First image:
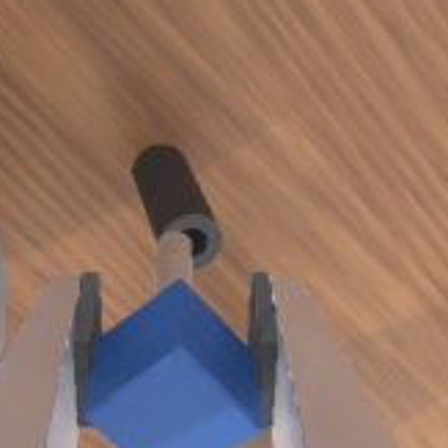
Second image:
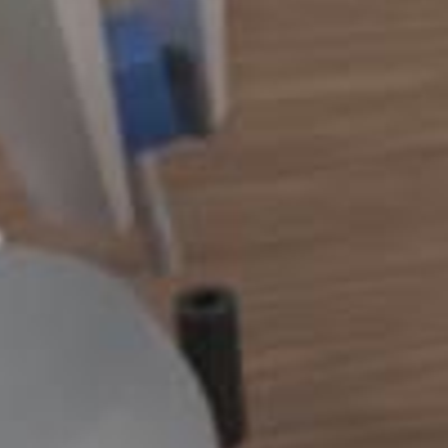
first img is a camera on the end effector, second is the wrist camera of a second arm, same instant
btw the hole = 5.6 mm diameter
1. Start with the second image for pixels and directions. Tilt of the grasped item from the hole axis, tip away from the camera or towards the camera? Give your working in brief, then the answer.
If it were straight, the grasped item would be seen about 61° from end-on
It's seen about 53° from end-on
Its tail end leans 61 - 53 = 8° towards the camera, so its tip points away from the camera
=> away
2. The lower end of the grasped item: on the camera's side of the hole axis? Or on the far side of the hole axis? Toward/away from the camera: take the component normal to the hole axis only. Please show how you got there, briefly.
The second image: tip at [165, 270], hole at [204, 300]
The first image: tip at [174, 243], hole at [191, 242]
Let g be the gap along the axis, d the offset away from the second image's camera, and s the offset to the right in the second image
s ≈ -6.0 mm
In the second image it looks 5.6 mm out along the axis: 0.86 g + 0.51 d + 0.01 s = 5.6
In the first image it looks -2.5 mm across the axis (right is positive): 0.97 d + 0.24 s = -2.5
Solving: g = 7.2 mm, d = -1.1 mm
=> camera's side
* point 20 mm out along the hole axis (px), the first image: [219, 309]
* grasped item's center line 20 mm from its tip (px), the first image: [173, 312]
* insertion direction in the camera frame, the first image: [-0.18, -0.51, 0.84]
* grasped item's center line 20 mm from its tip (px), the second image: [138, 173]
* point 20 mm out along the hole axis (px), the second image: [194, 194]
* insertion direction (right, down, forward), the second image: [0.05, 0.74, 0.68]
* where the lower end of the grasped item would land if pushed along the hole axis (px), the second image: [169, 307]
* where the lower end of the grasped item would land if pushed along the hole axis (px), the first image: [165, 221]
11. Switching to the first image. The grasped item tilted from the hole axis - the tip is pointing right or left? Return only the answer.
right
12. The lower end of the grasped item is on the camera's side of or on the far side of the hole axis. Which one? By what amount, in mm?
5.5 mm to the camera's side
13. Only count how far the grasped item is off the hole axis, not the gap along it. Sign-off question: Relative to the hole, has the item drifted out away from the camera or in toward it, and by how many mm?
In toward the camera, 5.5 mm
